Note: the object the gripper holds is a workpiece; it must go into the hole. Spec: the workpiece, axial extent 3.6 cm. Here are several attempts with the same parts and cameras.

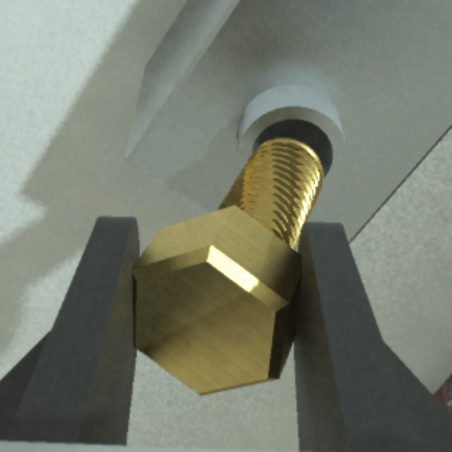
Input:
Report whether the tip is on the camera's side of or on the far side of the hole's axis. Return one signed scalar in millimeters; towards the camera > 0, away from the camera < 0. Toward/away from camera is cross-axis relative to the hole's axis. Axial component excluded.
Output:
1.5
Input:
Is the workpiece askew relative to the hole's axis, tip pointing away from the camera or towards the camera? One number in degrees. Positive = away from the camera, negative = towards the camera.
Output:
3
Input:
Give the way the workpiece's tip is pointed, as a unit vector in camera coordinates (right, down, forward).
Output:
[0.31, -0.52, 0.80]

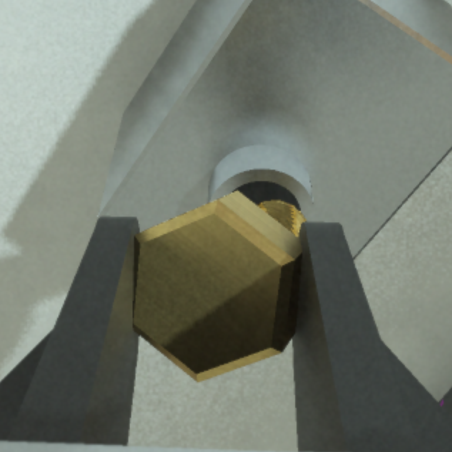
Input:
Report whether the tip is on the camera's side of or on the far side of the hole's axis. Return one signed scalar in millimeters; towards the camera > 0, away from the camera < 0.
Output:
0.2
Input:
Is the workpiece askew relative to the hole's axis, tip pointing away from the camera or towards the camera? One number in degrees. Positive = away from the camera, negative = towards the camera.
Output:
23
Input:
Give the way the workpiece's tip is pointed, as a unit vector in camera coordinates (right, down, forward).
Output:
[0.28, -0.20, 0.94]
